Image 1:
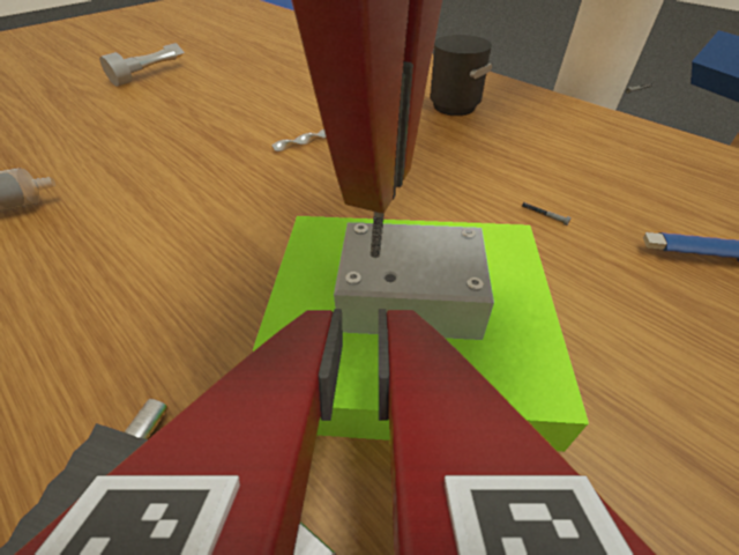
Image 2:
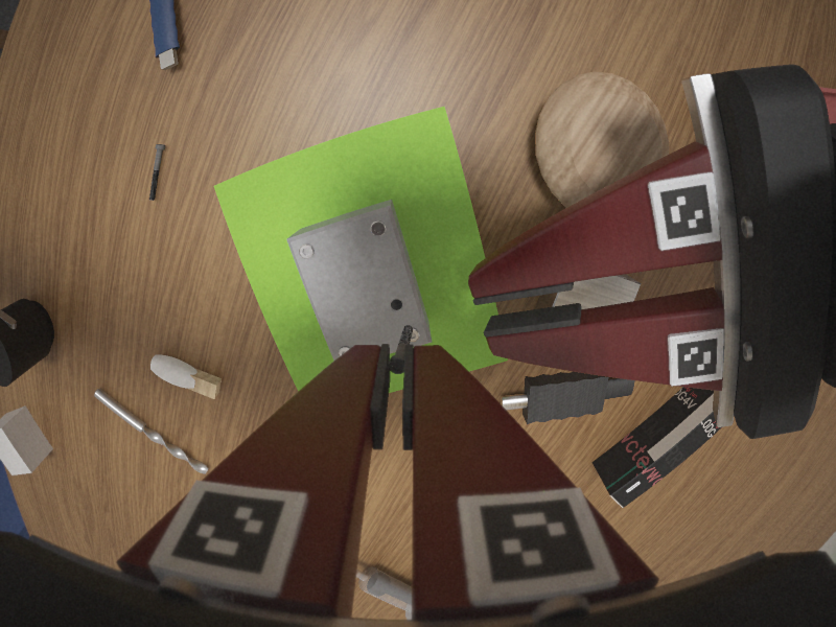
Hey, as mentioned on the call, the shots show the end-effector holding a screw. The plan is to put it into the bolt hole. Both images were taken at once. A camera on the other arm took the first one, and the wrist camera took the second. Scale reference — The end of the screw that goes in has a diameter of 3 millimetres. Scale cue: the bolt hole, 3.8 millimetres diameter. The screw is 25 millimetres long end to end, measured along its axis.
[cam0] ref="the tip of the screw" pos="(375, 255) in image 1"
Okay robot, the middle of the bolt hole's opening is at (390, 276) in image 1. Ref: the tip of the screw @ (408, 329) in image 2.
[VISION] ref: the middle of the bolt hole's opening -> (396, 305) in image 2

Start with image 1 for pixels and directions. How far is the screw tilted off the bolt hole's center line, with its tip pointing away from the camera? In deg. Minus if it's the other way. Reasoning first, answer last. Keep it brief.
If it were straight, the screw would be seen about 47° from end-on
It's seen about 53° from end-on
Its back end leans 53 - 47 = 6° further from the camera, so its tip points nearer to the camera
So: -6

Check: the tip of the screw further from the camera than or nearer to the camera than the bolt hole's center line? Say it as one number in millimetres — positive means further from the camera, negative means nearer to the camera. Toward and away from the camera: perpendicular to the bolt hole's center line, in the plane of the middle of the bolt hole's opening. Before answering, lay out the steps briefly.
Image 1: tip at (375, 255), bolt hole at (390, 276)
Image 2: tip at (408, 329), bolt hole at (396, 305)
Let g be the gap along the axis, d the offset away from image 1's camera, and s the offset to the right in image 1
s ≈ -4.6 mm
In image 1 it looks 6.1 mm out along the axis: 0.69 g + 0.72 d + 0.02 s = 6.1
In image 2 it looks 3.7 mm across the axis (right is positive): -0.93 d - 0.36 s = 3.7
Solving: g = 11.3 mm, d = -2.2 mm
So: -2.2

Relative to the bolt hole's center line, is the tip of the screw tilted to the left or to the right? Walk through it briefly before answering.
Tip at (375, 255)
10 mm back along its center line: (377, 225)
If it were straight, that would be at (374, 228)
The difference has a component of 2.9 px to the right
At about 3.71 px/mm, that's 2.9 / 3.71 = 0.8 mm
Its back end leans asin(0.8 / 10) = 5° that way, so its tip points to the left
So: left
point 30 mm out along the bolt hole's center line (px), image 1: (392, 195)
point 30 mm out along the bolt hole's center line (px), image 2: (395, 346)
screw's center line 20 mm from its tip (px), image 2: (399, 358)
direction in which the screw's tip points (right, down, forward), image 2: [0.09, -0.33, 0.94]
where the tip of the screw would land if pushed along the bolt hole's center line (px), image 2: (407, 315)
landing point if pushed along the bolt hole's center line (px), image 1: (375, 281)
